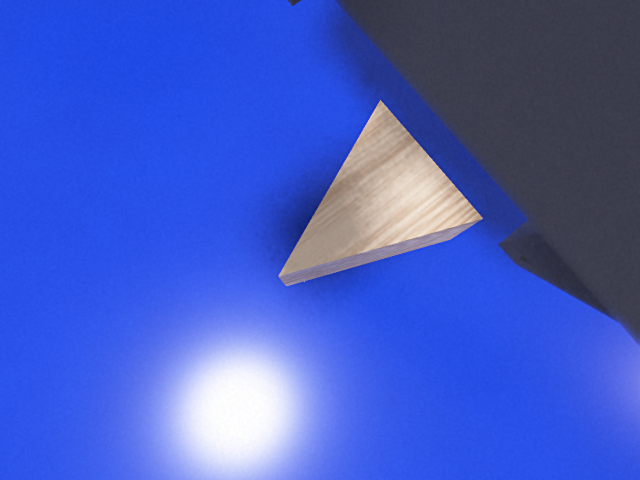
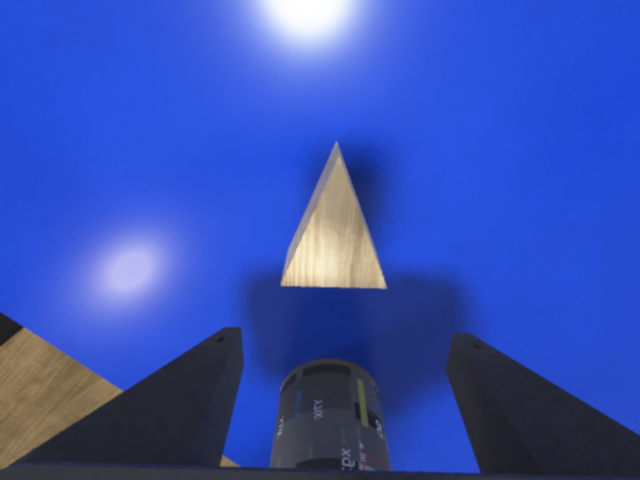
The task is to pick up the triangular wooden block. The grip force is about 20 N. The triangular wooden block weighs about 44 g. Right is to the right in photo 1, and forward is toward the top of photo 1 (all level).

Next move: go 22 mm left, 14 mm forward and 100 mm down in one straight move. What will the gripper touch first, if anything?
The triangular wooden block
